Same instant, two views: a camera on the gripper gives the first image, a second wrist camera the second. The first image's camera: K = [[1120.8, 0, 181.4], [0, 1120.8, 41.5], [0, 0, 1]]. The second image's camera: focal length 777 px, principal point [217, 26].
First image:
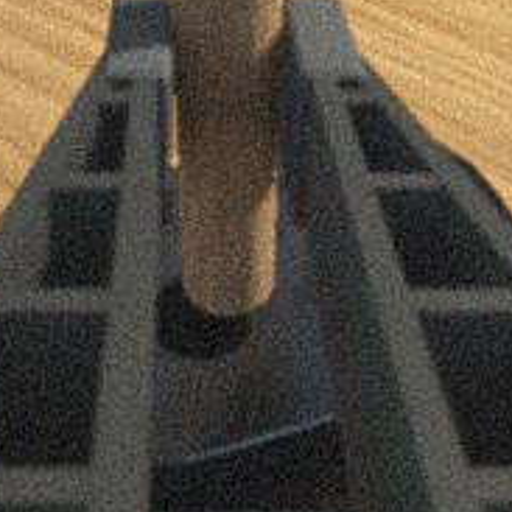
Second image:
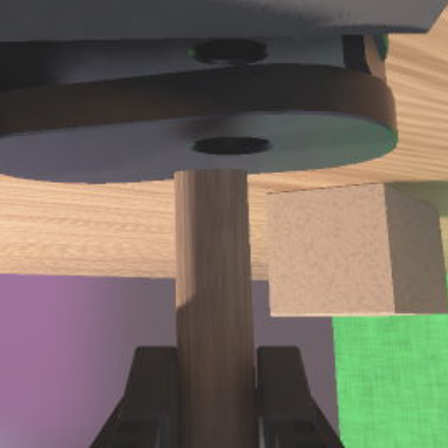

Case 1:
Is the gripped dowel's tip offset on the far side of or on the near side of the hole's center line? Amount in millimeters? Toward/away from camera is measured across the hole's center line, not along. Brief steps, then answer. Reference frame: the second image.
The second image: leading end at [210, 172], hole at [232, 146]
The first image: leading end at [227, 278], hole at [201, 315]
Let g be the gap along the axis, d the offset away from the second image's camera, and s the offset to the right in the second image
s ≈ -3.4 mm
In the second image it looks 4.0 mm out along the axis: 0.98 g + 0.21 d = 4.0
In the first image it looks 4.6 mm out along the axis: 0.53 g + 0.85 d - 0.01 s = 4.6
Solving: g = 3.4 mm, d = 3.3 mm
=> far side, 3.3 mm
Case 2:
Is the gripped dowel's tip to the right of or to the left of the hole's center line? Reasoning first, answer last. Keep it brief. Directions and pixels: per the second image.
Leading end at [210, 172], hole at [232, 146]
Gap along the axis ≈ 3.4 mm
Pushed straight in, it lands at [210, 150]
Its miss has a component of 21.8 px left
Scale that way ≈ 6.31 px/mm
Offset = 21.8 / 6.31 = 3.5 mm
=> left
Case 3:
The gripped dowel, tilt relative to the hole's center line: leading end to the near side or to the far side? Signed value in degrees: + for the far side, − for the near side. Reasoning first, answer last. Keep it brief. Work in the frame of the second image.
If it were straight, the gripped dowel would be seen about 80° from end-on
It's seen about 85° from end-on
Its rear end leans 85 - 80 = 5° to the far side, so its leading end points to the near side
=> -5
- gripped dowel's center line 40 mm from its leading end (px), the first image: [225, 38]
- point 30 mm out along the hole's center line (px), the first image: [200, 167]
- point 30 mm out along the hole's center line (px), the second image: [236, 354]
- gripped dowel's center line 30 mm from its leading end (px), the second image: [216, 377]
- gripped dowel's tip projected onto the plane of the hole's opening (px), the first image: [227, 293]
